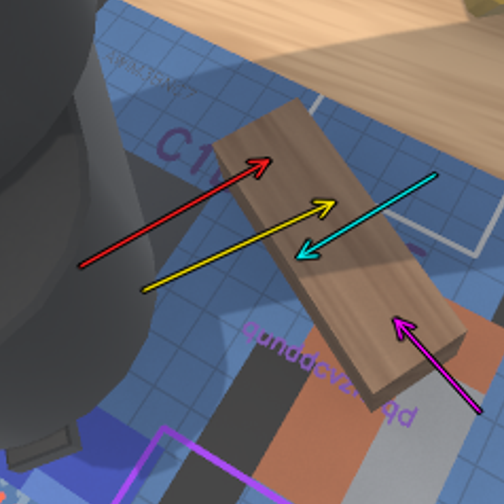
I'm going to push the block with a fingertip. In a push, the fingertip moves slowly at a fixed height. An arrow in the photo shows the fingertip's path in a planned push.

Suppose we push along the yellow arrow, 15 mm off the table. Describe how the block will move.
It slides, and turns clockwise by about 35° (seen from above).

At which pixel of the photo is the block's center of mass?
(332, 248)

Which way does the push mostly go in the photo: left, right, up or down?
right

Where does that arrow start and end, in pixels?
From (143, 290) to (333, 202)
